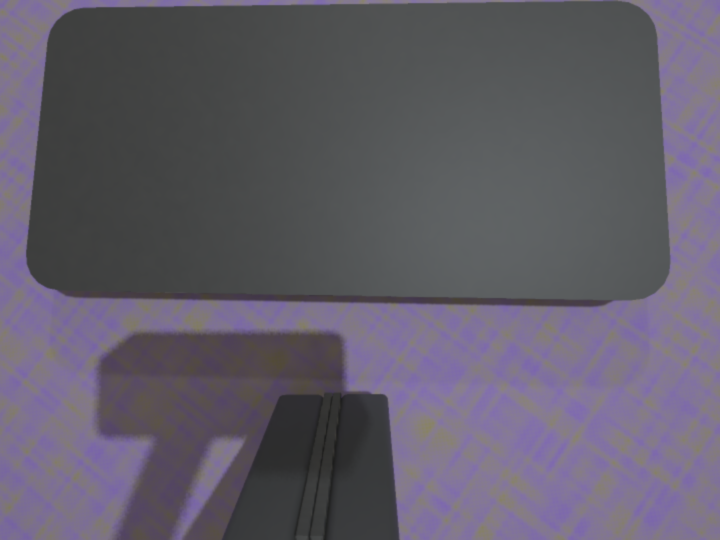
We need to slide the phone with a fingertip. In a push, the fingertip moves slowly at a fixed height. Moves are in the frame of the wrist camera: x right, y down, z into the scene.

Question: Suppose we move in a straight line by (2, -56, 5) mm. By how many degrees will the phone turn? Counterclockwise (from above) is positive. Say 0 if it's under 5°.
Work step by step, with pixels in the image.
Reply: The push goes from (335, 431) to (342, 213).
In the image, it goes mostly up.
The center of mass is at (341, 152).
The push's line passes through the center of mass.
Pushing up, through the center of mass, slides it with almost no turn.
Answer: 0
